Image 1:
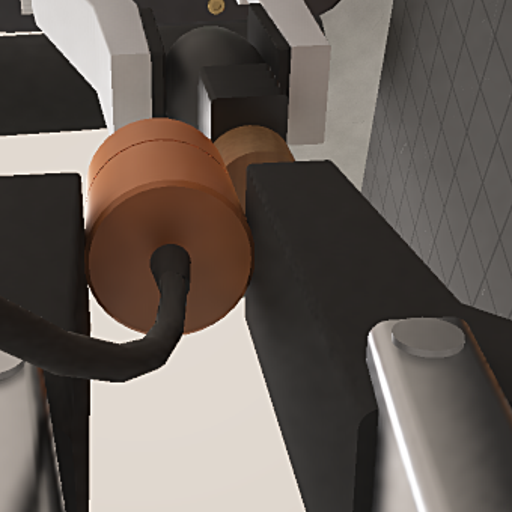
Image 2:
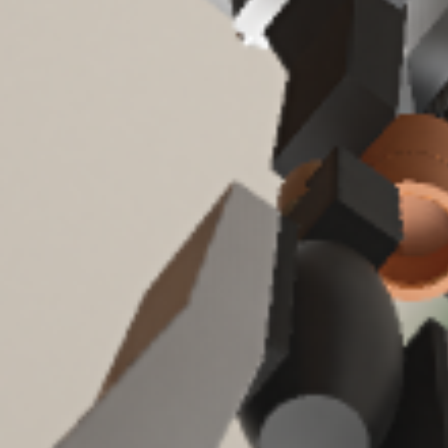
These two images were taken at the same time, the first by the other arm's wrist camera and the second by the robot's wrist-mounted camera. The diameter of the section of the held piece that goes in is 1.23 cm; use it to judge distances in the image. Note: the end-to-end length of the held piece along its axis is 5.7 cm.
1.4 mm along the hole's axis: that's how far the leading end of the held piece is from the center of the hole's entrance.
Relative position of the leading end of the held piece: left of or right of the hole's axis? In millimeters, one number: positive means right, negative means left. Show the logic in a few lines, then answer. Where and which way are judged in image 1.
Tip at (258, 192), hole at (156, 186)
Gap along the axis ≈ 1.4 mm
Pushed straight in, it lands at (260, 195)
Its miss has a component of 95.6 px right
Scale that way ≈ 7.77 px/mm
Offset = 95.6 / 7.77 = 12.3 mm
=> 12.3
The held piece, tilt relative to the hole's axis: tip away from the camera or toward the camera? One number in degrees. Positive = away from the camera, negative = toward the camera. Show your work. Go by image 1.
Tip at (258, 192)
50 mm back along its center line: (207, 69)
If it were straight, that would be at (214, 97)
The difference has a component of 28.4 px toward the camera
At about 5.5 px/mm, that's 28.4 / 5.5 = 5.2 mm
Its tail end leans asin(5.2 / 50) = 6° that way, so its tip points away from the camera
=> 6
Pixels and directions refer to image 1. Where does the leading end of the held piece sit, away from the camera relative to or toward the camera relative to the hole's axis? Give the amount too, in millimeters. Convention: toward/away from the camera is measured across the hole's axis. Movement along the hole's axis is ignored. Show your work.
Image 1: tip at (258, 192), hole at (156, 186)
Image 2: tip at (322, 201), hole at (409, 242)
Let g be the gap along the axis, d the offset away from image 1's camera, and s the offset to the right in image 1
s ≈ 12.3 mm
In image 1 it looks -3.0 mm out along the axis: 0.34 g - 0.93 d + 0.14 s = -3.0
In image 2 it looks -4.6 mm out along the axis: 0.48 g + 0.55 d - 0.68 s = -4.6
Solving: g = 1.4 mm, d = 5.6 mm
=> away, 5.6 mm
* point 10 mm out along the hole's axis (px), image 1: (152, 162)
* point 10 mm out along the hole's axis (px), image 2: (407, 280)
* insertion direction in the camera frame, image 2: [0.05, -0.30, 0.95]
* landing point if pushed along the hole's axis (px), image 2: (323, 196)
